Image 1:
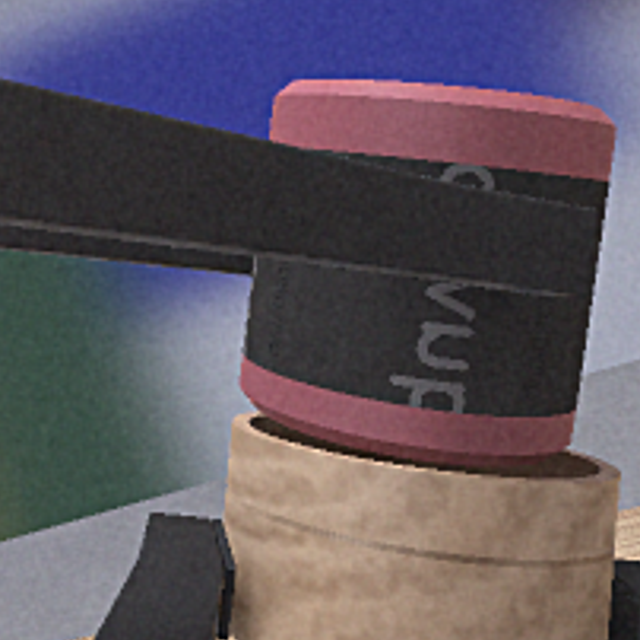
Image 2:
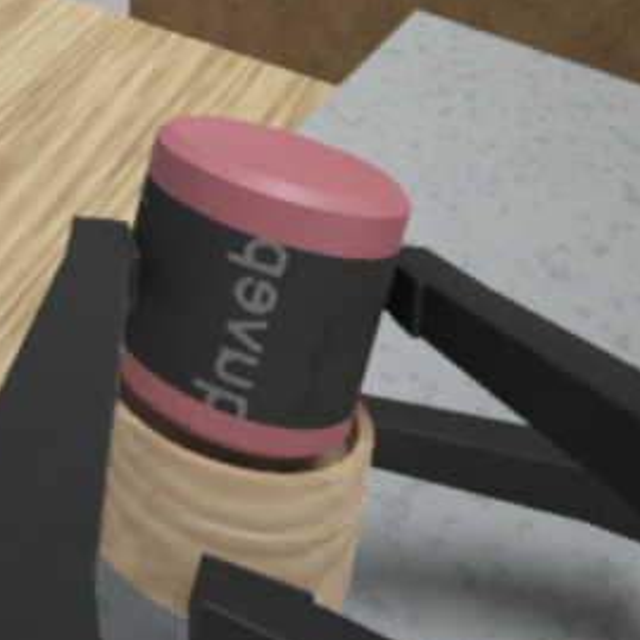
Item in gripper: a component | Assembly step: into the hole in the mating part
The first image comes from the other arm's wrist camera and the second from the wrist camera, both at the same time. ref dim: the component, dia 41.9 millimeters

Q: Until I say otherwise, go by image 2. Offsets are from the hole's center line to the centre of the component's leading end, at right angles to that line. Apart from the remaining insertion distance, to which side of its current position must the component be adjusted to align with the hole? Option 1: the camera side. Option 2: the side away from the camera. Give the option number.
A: 2

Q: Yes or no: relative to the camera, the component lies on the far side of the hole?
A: No

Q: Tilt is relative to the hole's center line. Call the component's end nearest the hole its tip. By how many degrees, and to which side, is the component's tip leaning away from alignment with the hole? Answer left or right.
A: 6 degrees, left

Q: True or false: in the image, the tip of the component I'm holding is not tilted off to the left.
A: False

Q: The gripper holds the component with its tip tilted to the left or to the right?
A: The tip is tilted to the left.

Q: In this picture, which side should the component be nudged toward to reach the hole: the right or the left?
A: It should be nudged toward the right.
